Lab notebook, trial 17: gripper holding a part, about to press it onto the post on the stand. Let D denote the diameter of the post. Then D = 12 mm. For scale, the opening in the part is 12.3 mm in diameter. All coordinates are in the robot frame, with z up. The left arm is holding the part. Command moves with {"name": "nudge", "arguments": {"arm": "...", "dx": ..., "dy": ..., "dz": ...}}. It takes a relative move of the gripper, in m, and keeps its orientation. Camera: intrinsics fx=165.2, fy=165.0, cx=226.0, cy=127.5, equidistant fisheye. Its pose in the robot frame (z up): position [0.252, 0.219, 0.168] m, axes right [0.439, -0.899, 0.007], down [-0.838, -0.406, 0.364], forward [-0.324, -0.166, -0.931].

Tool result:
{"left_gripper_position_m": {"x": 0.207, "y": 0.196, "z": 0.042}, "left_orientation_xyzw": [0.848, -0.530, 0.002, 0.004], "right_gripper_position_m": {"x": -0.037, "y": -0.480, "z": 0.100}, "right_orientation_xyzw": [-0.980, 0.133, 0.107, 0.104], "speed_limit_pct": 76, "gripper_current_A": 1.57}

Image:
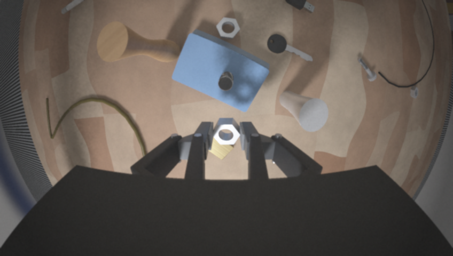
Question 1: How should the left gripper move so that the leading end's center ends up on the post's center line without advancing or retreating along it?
{"name": "nudge", "arguments": {"arm": "left", "dx": 0.031, "dy": 0.017, "dz": 0.004}}
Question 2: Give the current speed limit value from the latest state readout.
76%
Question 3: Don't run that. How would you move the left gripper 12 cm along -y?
{"name": "nudge", "arguments": {"arm": "left", "dx": 0.000, "dy": -0.120, "dz": 0.000}}
